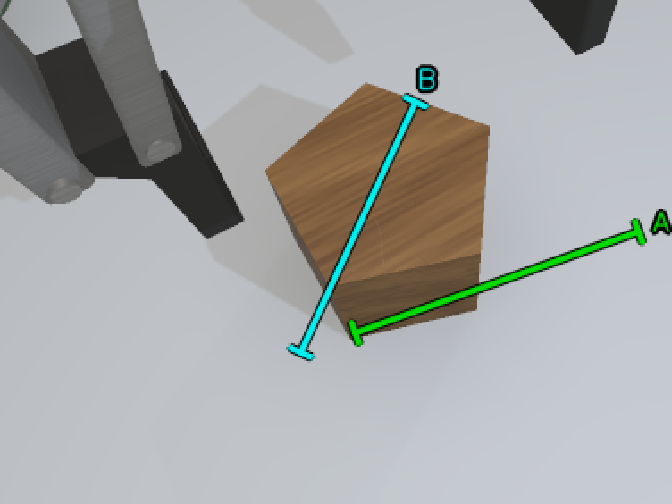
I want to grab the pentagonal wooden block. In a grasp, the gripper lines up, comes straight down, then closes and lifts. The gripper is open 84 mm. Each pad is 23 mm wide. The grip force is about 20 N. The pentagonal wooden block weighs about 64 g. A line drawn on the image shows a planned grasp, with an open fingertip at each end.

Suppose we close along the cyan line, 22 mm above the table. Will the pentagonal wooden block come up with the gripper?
Yes
